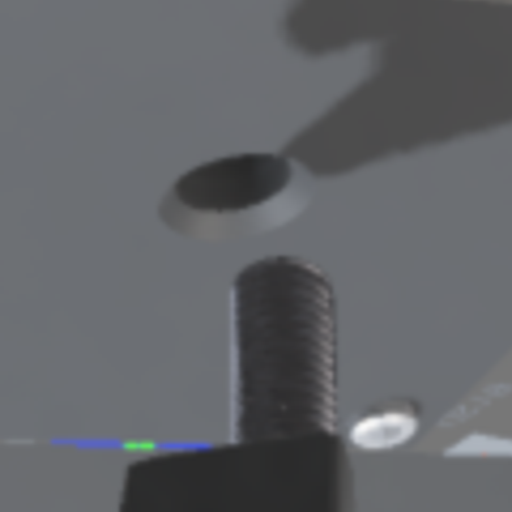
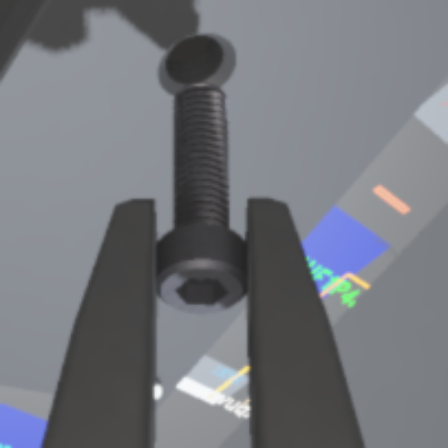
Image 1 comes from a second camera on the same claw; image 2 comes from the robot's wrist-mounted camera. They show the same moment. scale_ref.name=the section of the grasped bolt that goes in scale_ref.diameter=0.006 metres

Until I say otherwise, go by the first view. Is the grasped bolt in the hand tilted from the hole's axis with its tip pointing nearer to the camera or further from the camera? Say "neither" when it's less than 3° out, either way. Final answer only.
Further
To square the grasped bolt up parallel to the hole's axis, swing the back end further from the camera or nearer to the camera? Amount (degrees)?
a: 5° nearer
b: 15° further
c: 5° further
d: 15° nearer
b
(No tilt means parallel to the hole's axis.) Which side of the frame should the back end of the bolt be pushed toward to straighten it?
Right
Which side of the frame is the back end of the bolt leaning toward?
Left
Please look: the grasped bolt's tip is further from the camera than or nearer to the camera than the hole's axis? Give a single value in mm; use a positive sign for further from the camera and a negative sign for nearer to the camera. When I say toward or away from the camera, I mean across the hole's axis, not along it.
-1.9
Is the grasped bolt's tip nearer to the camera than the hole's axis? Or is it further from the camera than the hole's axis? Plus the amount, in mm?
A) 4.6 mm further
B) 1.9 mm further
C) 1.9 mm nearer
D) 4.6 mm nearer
C
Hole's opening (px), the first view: (237, 198)
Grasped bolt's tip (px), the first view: (282, 290)
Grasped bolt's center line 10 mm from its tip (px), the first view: (283, 426)
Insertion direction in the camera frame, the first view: [-0.17, -0.93, 0.32]
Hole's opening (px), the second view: (197, 66)
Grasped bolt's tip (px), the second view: (200, 99)
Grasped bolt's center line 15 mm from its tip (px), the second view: (201, 208)
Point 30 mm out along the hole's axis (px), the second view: (280, 252)
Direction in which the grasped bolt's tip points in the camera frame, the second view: [0.00, -0.84, 0.55]
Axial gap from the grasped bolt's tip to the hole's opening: 7.5 mm
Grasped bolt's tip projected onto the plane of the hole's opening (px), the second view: (182, 57)
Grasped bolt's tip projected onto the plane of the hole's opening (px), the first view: (259, 176)
